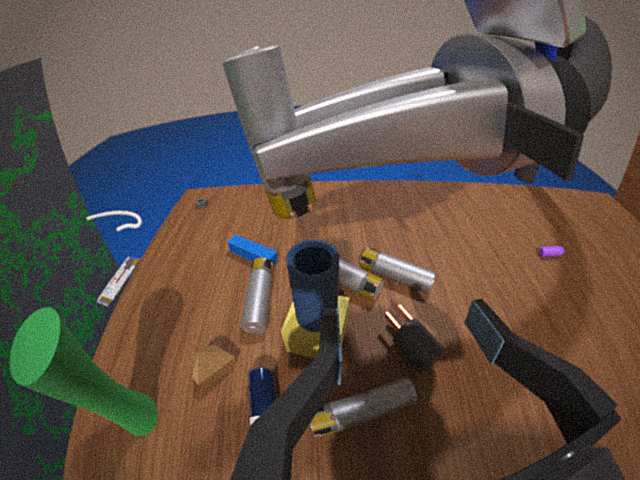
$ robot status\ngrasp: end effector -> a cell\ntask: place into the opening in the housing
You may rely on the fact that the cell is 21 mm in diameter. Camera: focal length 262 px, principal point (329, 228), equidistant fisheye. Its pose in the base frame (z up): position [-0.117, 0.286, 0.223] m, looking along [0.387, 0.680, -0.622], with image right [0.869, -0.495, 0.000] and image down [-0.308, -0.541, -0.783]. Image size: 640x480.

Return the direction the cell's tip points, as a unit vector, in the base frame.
[0.18, 0.00, -0.98]

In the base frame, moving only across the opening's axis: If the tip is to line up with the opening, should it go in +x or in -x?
+x

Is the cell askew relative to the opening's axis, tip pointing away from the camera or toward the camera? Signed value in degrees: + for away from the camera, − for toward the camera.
4

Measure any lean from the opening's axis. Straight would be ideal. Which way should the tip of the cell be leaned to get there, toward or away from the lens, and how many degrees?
Toward the lens, 4°

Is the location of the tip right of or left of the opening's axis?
left

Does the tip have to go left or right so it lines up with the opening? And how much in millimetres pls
right, 7 mm

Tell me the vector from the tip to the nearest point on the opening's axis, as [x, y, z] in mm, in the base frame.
[5.7, -5.0, 0.0]

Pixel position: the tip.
(294, 204)

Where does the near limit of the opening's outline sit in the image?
(314, 271)

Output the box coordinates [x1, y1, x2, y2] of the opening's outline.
[292, 243, 332, 271]

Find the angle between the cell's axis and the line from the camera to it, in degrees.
54 degrees

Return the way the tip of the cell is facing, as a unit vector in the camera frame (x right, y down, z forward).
[0.16, 0.72, 0.68]

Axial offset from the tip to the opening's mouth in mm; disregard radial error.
33 mm

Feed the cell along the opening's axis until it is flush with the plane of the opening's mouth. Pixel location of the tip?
(299, 255)
